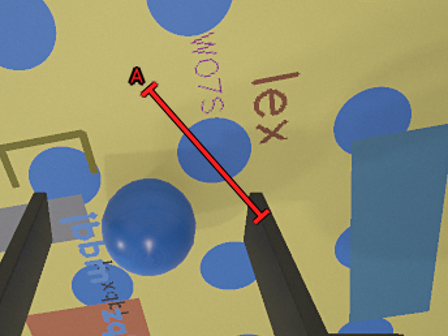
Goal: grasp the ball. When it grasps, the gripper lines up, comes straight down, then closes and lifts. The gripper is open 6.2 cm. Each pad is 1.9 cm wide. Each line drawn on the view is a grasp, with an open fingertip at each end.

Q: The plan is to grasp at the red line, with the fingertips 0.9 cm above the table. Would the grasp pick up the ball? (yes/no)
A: no
